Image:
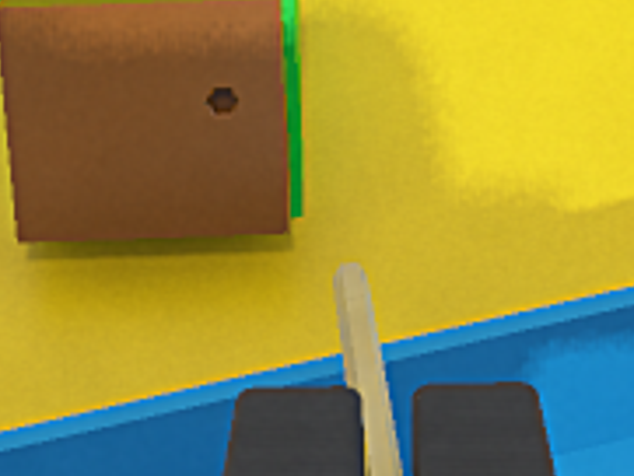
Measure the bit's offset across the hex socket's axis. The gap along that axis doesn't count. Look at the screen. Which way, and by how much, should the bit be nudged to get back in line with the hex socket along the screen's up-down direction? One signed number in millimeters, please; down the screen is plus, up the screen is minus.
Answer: +2 mm
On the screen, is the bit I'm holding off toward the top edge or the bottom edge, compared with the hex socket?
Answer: top
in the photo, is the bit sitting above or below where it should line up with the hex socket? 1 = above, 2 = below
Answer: 1
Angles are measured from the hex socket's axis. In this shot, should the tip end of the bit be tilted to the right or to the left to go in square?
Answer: It should be tilted to the right.
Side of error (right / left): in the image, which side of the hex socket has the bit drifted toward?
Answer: Right
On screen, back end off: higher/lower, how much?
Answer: Lower, 2°
